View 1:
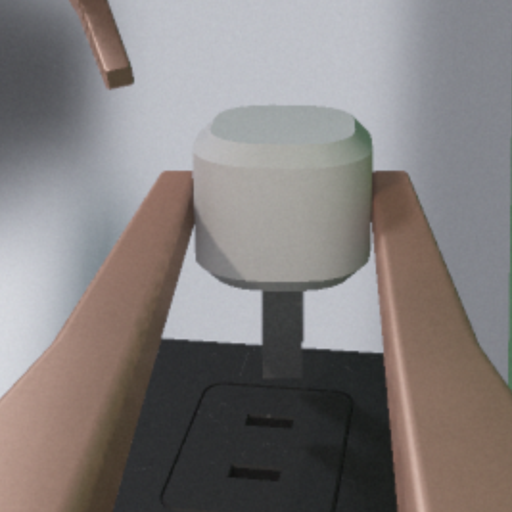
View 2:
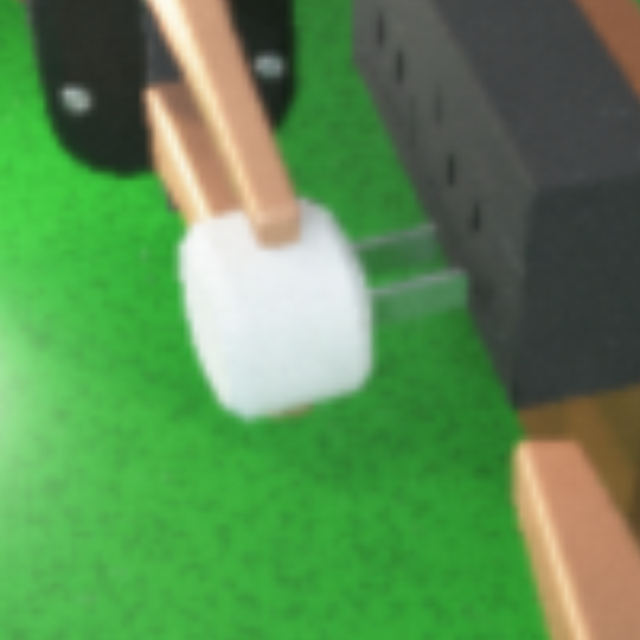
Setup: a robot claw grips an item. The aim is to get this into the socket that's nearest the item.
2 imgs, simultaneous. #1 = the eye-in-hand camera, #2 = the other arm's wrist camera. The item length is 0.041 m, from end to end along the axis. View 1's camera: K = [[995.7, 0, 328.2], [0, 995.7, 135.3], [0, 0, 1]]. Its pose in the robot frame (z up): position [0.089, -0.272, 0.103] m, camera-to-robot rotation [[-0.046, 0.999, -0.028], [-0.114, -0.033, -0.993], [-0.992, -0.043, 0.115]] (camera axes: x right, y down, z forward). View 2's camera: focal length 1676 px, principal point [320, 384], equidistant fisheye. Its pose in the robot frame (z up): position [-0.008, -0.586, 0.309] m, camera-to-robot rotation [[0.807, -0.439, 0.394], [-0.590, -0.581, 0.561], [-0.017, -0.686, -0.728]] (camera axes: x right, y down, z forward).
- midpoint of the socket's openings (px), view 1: [263, 445]
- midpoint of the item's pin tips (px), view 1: [283, 359]
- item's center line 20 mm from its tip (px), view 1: [283, 247]
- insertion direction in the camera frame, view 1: [0.00, 0.94, 0.34]
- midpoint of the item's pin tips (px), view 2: [450, 263]
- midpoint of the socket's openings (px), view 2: [463, 196]
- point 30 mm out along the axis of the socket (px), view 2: [287, 228]
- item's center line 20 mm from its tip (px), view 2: [332, 293]
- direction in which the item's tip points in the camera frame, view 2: [0.94, -0.25, 0.21]
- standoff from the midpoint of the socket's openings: 6.7 mm
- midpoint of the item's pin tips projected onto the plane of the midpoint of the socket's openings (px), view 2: [490, 256]
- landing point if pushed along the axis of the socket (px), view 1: [284, 393]

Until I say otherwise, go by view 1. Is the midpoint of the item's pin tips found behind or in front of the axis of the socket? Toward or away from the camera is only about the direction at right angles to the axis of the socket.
behind

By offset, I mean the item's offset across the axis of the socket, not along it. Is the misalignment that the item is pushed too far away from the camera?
Yes

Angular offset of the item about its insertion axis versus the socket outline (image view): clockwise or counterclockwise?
counterclockwise

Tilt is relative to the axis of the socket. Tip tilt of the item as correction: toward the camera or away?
As correction, the tip should be tilted 5° away from the camera.

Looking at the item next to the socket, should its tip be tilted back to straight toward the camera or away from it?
Its tip should be tilted back away from the camera.

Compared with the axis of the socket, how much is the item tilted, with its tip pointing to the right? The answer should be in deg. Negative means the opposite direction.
-1
